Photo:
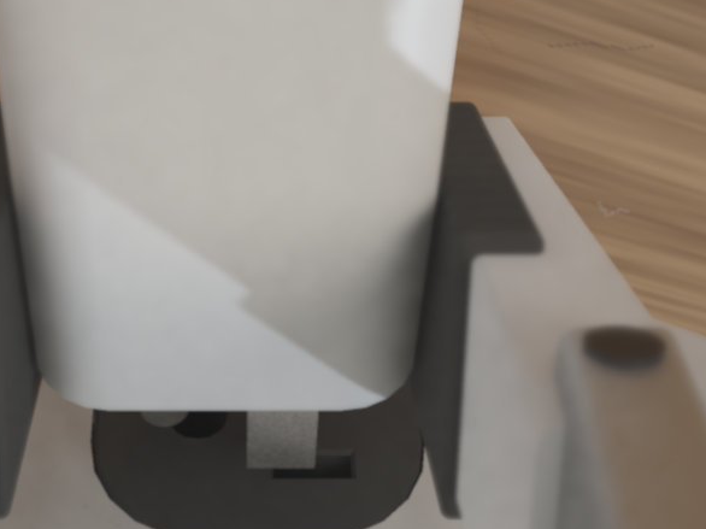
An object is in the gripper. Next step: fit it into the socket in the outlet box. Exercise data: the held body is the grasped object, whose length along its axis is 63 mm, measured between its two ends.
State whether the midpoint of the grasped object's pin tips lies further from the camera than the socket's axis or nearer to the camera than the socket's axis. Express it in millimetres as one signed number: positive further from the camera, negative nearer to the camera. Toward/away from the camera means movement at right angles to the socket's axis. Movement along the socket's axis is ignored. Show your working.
Leading end at (225, 410), socket at (257, 411)
Gap along the axis ≈ 2.0 mm
Pushed straight in, it lands at (225, 423)
Its miss has a component of 12.1 px nearer to the camera
Scale that way ≈ 8.11 px/mm
Offset = 12.1 / 8.11 = 1.5 mm
=> -1.5
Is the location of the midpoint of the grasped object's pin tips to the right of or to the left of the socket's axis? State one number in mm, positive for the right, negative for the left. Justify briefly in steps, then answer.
Leading end at (225, 410), socket at (257, 411)
Gap along the axis ≈ 2.0 mm
Pushed straight in, it lands at (225, 423)
Its miss has a component of 31.5 px to the left
Scale that way ≈ 10.22 px/mm
Offset = 31.5 / 10.22 = 3.1 mm
=> -3.1
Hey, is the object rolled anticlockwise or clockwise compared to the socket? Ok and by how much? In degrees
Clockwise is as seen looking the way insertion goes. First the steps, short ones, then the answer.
Across its leading end, its midline runs from (140, 410) to (310, 410)
Matched to the socket, that would run from (140, 410) to (310, 410)
So it's rolled about 0°
=> 0 degrees
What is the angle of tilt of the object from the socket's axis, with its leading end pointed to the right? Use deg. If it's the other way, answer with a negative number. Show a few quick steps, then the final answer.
Leading end at (225, 410)
30 mm back along its center line: (225, 185)
If it were straight, that would be at (225, 184)
The difference has a component of 0.5 px to the left
At about 12.11 px/mm, that's 0.5 / 12.11 = 0.0 mm
Its back end leans asin(0.0 / 30) = 0° that way
=> 0
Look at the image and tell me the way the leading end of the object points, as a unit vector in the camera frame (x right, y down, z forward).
[0.00, 0.69, 0.72]
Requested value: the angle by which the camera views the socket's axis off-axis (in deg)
38
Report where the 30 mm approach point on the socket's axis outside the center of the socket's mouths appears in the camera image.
(262, 190)
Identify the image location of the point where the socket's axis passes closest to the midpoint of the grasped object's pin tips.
(257, 398)
